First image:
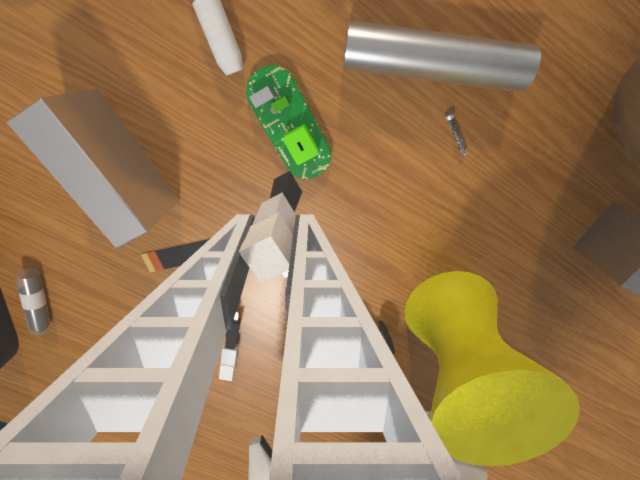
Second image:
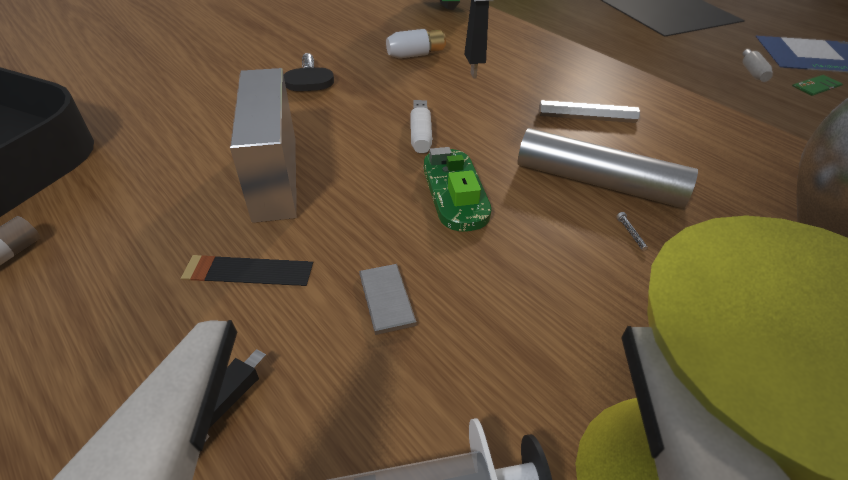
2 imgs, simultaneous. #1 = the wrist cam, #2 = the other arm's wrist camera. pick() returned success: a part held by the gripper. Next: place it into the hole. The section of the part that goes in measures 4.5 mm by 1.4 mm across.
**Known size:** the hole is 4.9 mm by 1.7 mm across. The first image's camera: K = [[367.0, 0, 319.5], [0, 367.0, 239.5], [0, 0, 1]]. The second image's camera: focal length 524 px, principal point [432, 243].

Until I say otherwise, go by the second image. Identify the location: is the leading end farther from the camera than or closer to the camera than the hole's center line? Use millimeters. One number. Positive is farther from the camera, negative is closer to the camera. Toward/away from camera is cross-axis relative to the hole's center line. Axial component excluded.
0.1

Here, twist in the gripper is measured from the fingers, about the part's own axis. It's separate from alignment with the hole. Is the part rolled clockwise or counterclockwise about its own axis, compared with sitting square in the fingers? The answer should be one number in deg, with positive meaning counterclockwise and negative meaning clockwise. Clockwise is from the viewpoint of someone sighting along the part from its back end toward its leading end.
28

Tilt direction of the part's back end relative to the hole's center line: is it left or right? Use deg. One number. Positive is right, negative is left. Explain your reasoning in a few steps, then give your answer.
Leading end at [473, 75]
20 mm back along its center line: [477, 26]
If it were straight, that would be at [477, 26]
The difference has a component of 0.0 px right
At about 2.63 px/mm, that's 0.0 / 2.63 = 0.0 mm
Its back end leans asin(0.0 / 20) = 0° that way
So: 0
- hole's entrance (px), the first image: [300, 146]
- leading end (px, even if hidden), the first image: [290, 179]
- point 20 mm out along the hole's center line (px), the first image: [297, 156]
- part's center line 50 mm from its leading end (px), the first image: [271, 240]
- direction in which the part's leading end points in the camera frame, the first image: [0.02, -0.46, 0.89]
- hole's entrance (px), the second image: [464, 181]
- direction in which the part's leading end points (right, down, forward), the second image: [-0.03, 0.71, 0.70]
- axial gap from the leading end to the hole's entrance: 53.9 mm
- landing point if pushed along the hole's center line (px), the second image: [464, 181]
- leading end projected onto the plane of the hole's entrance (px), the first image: [300, 146]
